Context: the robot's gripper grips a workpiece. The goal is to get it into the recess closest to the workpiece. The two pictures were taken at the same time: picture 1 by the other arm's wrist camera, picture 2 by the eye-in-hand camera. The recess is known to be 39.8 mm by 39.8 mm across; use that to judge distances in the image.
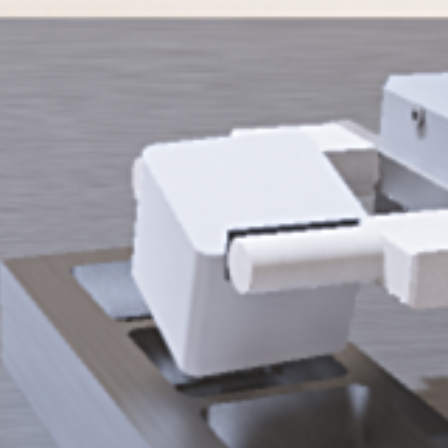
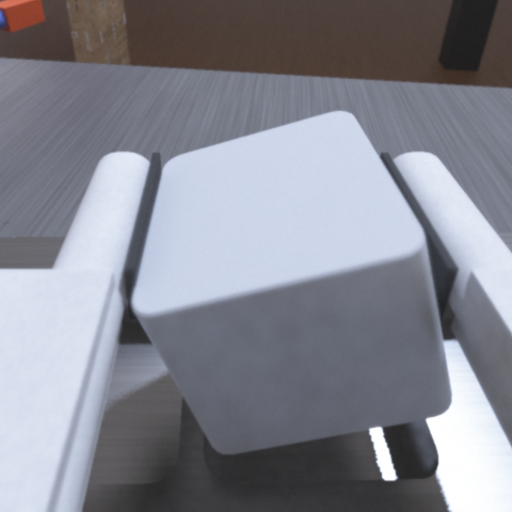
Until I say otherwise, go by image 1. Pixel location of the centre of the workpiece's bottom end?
(238, 307)

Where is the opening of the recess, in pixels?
(235, 351)

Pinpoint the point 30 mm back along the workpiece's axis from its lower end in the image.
(255, 197)

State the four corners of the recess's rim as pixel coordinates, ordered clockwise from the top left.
(122, 329), (278, 310), (355, 375), (185, 399)

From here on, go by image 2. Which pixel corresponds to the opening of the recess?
(304, 358)

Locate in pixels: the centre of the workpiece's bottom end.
(308, 324)

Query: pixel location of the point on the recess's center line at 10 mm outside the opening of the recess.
(308, 326)

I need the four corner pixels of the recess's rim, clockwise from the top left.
(207, 278), (371, 277), (449, 478), (202, 482)

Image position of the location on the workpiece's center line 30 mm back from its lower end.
(264, 201)

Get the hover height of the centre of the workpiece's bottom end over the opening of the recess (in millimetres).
10.7 mm

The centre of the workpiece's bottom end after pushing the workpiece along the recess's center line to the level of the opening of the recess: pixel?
(303, 358)

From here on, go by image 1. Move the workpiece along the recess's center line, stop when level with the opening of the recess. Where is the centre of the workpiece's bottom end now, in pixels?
(236, 352)

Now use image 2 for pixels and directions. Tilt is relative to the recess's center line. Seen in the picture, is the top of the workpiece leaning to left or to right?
left

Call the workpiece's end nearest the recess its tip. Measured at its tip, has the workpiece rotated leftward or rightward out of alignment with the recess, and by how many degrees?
Rightward, 18°

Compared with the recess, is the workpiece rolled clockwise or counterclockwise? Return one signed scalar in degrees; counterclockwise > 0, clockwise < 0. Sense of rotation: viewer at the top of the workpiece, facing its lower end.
-1

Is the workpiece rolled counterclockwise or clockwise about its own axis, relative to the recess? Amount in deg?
Clockwise, 1 degree

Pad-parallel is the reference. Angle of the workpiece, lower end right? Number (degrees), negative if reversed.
18

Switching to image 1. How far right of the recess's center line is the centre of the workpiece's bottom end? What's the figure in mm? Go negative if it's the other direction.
0.1
